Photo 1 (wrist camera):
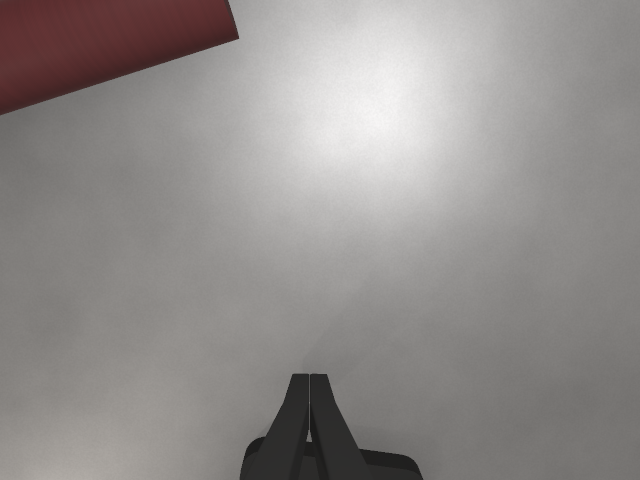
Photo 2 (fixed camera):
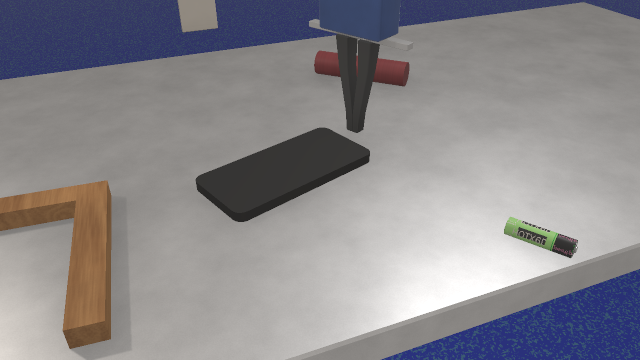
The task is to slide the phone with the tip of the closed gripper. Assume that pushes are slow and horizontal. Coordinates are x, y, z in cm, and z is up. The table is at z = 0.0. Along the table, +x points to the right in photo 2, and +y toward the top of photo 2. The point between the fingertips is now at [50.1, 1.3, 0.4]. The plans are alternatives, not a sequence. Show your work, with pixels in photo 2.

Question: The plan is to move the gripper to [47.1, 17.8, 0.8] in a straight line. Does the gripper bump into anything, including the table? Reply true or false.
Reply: Path of the gripper's tip: [355, 129] to [324, 69]
Height above the table: 0.4 cm to 0.8 cm
After 14.5 cm, a finger hits the rod at [326, 67].
Answer: true

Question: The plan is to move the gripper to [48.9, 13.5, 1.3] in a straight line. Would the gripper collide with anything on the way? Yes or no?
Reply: Path of the gripper's tip: [355, 129] to [339, 77]
Height above the table: 0.4 cm to 1.3 cm
Nothing is in the way.
Answer: No

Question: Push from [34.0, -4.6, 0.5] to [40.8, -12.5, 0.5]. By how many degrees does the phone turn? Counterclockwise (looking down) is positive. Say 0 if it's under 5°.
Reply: Center of mass: [286, 168]
Path: [189, 158] to [251, 206]
Looking along the push, its line passes 5.8 cm right of the center of mass.
Pushing on the right turns it counterclockwise.
Answer: 38

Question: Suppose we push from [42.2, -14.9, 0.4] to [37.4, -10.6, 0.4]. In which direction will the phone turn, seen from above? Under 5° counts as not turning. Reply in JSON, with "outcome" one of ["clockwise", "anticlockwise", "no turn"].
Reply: Center of mass: [286, 168]
Path: [266, 224] to [214, 194]
Looking along the push, its line passes 7.0 cm left of the center of mass.
Pushing on the left turns it clockwise.
Answer: {"outcome": "clockwise"}

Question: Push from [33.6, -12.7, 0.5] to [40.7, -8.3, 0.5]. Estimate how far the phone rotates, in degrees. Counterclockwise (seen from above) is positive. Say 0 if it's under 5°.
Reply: Center of mass: [286, 168]
Path: [164, 208] to [255, 179]
Looking along the push, its line passes 0.1 cm right of the center of mass.
That leaves almost no lever to turn it.
Answer: 0

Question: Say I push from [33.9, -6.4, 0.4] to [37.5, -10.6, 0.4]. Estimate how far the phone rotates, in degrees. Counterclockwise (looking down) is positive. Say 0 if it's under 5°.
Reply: Center of mass: [286, 168]
Path: [184, 168] to [216, 194]
Looking along the push, its line passes 7.0 cm right of the center of mass.
Pushing on the right turns it counterclockwise.
Answer: 18
